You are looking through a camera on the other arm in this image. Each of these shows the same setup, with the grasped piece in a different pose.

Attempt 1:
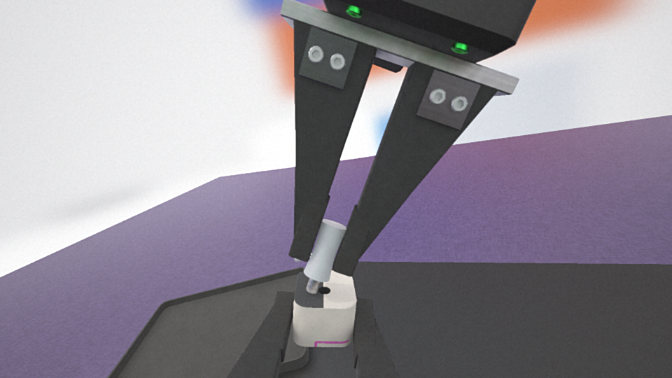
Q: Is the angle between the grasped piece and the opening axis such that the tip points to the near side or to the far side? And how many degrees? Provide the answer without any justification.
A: 11° to the near side
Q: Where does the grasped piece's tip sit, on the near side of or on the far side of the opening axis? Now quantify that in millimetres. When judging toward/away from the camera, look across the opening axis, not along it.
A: 2.4 mm to the near side
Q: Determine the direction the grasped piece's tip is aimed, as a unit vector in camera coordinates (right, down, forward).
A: [-0.32, 0.94, 0.07]

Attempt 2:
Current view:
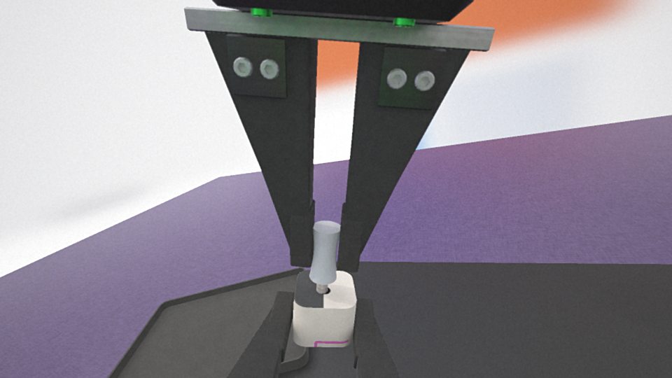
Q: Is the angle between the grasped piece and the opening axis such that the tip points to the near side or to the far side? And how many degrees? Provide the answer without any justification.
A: 2° to the far side
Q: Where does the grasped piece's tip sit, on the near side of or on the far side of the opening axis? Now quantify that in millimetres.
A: 0.6 mm to the near side
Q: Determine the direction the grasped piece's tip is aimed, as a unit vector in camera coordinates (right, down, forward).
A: [-0.08, 0.94, 0.32]
